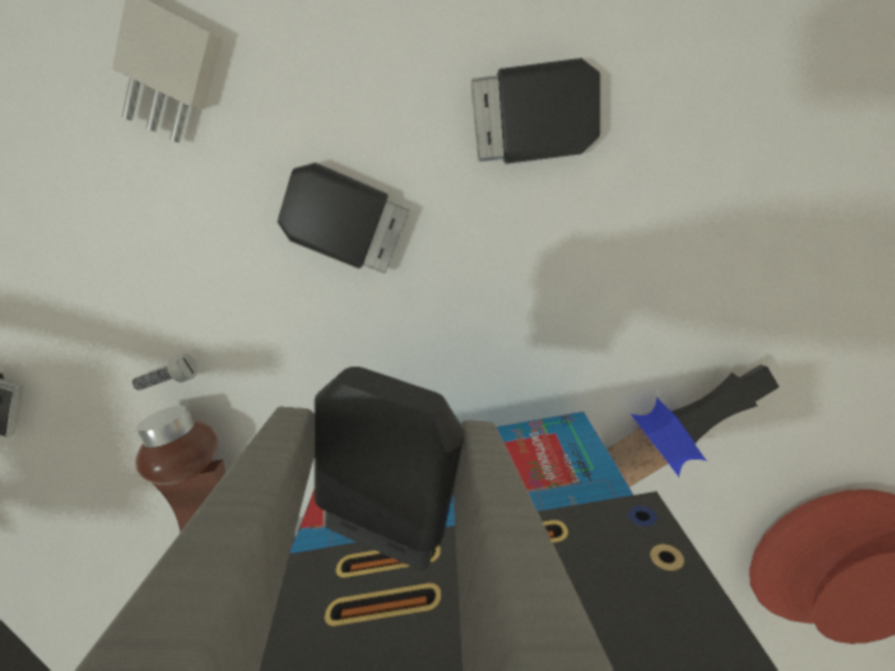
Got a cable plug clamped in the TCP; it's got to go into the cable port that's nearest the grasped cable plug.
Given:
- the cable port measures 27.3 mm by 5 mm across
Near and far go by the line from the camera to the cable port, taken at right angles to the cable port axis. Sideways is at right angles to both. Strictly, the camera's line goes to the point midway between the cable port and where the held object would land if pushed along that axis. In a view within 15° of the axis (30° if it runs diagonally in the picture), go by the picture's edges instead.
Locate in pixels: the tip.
(376,541)
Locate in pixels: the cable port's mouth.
(382,604)
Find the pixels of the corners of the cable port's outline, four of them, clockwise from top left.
(332,603), (435,586), (435,604), (328,622)
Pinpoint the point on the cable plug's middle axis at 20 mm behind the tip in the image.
(382,478)
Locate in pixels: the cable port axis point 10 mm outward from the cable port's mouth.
(373,575)
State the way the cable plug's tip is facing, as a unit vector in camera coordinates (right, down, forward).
[-0.14, 0.88, 0.45]
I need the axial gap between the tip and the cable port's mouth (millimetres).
21.9
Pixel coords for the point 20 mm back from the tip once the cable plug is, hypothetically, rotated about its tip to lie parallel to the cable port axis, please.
(353,471)
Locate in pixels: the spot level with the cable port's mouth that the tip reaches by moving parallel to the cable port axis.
(397,607)
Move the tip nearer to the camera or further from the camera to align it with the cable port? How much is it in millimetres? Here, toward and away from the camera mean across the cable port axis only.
2.8 mm further
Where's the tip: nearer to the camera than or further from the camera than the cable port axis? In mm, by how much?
2.8 mm nearer
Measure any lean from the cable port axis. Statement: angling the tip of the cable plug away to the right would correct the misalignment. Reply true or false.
true
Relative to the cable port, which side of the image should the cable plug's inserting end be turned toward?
Right
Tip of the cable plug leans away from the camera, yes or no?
Yes
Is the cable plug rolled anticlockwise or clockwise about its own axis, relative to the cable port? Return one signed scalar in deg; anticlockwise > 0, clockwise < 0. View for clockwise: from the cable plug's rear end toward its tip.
-22
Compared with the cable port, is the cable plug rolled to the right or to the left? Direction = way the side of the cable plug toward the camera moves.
Left
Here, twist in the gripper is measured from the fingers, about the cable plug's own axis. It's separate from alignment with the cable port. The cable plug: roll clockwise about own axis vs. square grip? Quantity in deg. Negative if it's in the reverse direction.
24
